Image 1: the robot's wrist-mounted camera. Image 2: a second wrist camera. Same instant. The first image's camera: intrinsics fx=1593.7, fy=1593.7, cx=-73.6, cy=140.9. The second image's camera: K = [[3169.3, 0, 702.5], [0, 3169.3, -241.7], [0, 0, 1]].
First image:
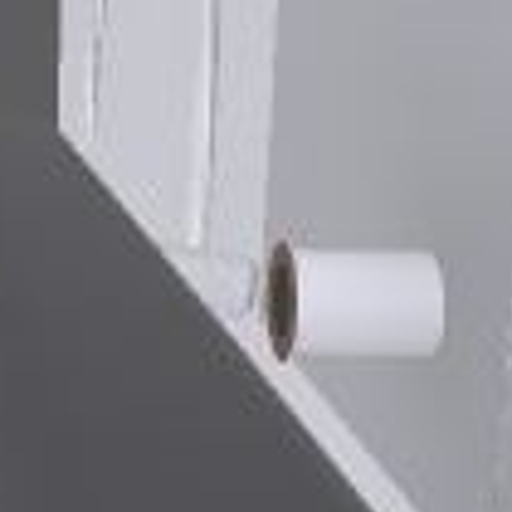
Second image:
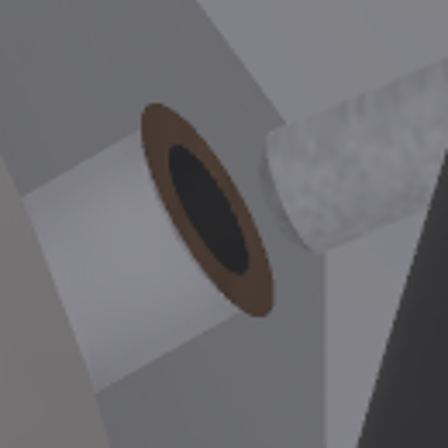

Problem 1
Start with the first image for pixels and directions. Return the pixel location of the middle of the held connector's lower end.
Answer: (250, 286)
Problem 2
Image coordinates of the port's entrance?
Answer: (281, 301)
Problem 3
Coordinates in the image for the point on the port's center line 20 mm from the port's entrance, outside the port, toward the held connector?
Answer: (39, 297)
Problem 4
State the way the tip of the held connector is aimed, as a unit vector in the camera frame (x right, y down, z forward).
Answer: [0.99, 0.12, 0.07]
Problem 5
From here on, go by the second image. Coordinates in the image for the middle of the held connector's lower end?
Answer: (278, 200)
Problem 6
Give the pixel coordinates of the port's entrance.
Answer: (208, 209)
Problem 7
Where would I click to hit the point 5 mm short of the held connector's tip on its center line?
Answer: (387, 153)
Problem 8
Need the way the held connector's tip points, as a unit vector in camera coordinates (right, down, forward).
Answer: [-0.92, 0.39, 0.08]
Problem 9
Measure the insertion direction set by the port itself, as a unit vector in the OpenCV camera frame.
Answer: [-0.86, 0.50, 0.09]
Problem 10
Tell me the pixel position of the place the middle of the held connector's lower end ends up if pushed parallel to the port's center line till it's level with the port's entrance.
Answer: (224, 230)
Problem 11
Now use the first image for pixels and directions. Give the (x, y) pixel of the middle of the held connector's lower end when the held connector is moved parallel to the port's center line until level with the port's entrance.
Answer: (282, 287)
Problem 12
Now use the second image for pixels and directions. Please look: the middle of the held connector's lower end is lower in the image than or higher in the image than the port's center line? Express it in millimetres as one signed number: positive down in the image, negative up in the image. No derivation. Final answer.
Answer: +1.1
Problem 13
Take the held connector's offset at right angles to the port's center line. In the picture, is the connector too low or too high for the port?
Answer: It's too low in the picture.
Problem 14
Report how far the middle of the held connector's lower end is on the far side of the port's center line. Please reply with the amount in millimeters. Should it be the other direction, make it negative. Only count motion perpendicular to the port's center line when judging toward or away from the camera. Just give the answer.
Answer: +0.6
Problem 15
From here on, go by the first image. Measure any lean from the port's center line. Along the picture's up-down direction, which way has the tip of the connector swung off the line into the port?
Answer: Downward
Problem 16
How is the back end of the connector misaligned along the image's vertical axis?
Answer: Tilted up
